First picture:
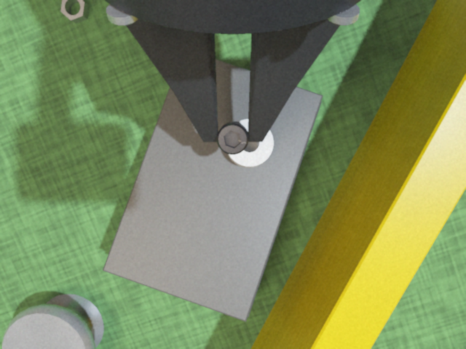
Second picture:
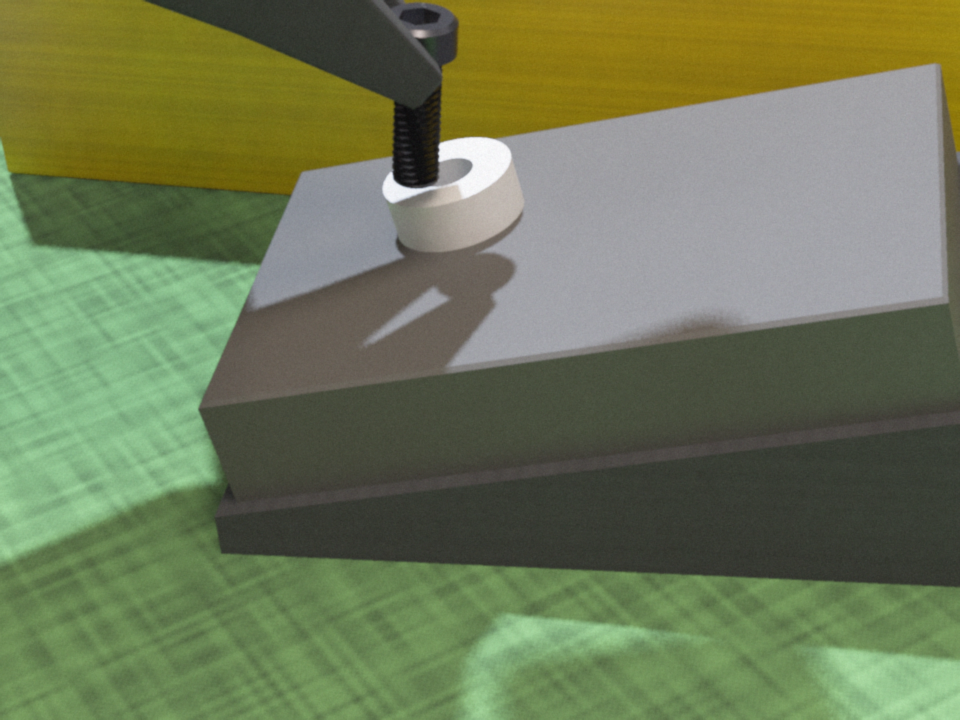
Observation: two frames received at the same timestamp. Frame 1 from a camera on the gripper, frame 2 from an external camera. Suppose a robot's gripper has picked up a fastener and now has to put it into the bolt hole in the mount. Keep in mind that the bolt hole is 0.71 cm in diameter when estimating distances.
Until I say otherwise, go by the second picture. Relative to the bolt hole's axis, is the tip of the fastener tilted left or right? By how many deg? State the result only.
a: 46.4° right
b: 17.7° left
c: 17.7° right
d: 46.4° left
b
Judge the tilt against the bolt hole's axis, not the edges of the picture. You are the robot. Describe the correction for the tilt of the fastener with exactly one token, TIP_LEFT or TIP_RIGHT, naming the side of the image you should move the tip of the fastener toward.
TIP_RIGHT
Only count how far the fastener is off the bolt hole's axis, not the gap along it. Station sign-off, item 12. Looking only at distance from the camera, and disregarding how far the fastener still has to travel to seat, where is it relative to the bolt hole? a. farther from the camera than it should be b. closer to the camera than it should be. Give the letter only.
b
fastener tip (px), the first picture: (235, 129)
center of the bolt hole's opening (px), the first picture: (249, 142)
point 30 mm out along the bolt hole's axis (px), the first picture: (254, 126)
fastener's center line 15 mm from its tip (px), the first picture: (233, 136)
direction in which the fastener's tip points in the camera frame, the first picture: [0.05, -0.25, 0.97]
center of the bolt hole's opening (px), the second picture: (446, 172)
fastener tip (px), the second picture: (415, 178)
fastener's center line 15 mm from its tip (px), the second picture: (418, 68)
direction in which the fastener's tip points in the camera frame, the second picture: [-0.04, 0.84, 0.54]
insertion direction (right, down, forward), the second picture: [0.27, 0.81, 0.52]
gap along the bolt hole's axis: 2.9 mm
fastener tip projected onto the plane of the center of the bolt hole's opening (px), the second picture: (422, 198)
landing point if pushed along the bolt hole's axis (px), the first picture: (235, 131)
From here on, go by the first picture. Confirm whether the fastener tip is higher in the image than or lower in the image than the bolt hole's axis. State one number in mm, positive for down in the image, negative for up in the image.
-4.0
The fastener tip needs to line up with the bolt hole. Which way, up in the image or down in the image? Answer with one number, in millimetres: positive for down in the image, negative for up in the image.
+4.0
